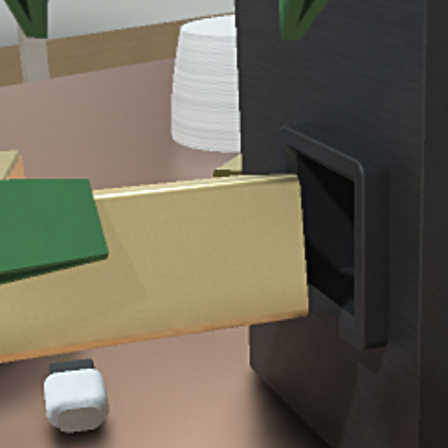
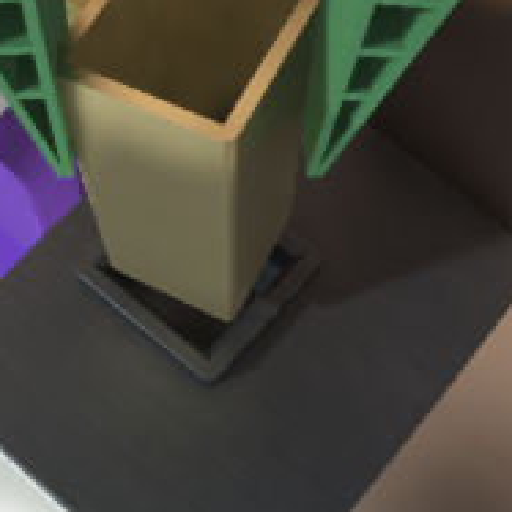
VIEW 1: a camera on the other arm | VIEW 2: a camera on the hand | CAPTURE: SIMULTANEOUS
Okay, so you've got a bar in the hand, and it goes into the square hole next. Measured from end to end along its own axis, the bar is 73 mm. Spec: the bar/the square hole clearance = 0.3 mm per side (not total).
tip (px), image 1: (273, 243)
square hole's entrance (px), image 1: (318, 235)
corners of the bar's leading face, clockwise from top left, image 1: (241, 174), (298, 174), (309, 317), (252, 303)
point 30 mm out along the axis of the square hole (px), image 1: (192, 257)
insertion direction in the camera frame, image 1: [0.94, -0.18, 0.29]
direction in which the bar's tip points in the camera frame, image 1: [0.93, -0.14, 0.34]
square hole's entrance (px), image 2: (200, 257)
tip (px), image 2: (201, 236)
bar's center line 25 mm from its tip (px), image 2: (196, 181)
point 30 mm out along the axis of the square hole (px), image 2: (205, 194)
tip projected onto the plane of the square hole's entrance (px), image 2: (199, 257)
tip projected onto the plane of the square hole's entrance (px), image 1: (319, 235)

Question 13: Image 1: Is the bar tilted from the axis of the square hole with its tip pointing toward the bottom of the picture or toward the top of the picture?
down

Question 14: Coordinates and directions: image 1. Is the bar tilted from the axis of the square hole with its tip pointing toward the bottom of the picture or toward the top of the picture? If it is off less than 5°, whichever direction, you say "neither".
neither

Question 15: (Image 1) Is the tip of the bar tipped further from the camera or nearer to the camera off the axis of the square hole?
further

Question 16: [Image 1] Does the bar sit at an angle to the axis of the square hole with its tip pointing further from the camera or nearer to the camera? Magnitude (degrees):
3° further

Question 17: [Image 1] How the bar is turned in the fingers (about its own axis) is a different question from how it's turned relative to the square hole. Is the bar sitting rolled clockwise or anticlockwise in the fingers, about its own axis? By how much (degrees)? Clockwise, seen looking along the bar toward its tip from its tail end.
28° clockwise

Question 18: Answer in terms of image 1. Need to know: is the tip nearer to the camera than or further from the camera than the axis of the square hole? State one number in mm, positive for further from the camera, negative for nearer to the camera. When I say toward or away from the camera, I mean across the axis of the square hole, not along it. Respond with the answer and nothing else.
0

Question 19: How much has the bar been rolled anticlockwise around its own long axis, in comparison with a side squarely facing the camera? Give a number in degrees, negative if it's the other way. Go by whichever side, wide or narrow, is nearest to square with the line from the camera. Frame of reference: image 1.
-6

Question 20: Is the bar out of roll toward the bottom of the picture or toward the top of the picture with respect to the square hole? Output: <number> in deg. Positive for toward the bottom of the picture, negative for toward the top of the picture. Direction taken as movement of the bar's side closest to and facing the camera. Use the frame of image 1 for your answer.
-13

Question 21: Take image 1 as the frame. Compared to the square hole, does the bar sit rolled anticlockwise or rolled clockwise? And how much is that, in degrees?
13° anticlockwise
